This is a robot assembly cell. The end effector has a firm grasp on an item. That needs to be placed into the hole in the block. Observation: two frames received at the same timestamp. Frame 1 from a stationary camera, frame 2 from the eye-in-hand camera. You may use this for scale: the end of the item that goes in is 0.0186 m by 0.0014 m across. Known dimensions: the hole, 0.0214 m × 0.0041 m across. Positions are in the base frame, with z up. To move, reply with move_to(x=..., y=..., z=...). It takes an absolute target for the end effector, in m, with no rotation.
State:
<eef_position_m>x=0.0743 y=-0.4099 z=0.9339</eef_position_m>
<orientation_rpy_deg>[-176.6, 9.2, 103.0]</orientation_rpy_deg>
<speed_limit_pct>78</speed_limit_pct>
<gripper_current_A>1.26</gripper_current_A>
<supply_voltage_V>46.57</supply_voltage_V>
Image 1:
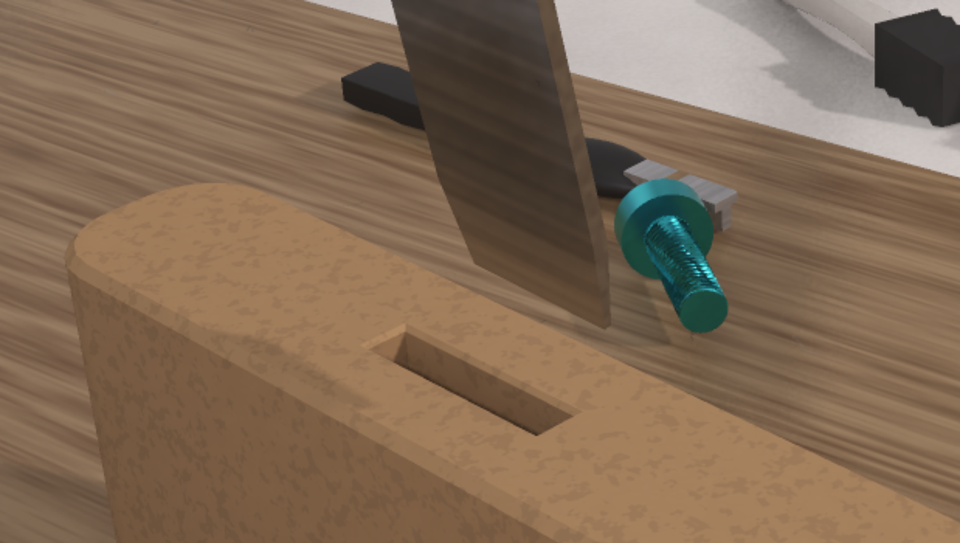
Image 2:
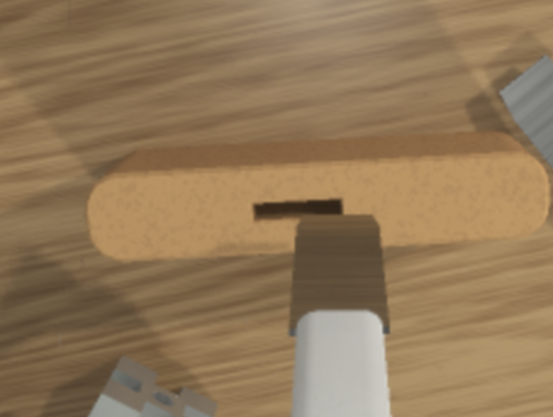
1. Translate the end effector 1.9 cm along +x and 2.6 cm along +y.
move_to(x=0.0933, y=-0.3839, z=0.9339)
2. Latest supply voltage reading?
46.57 V
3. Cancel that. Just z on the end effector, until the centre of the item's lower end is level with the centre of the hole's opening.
move_to(x=0.0743, y=-0.4099, z=0.9227)
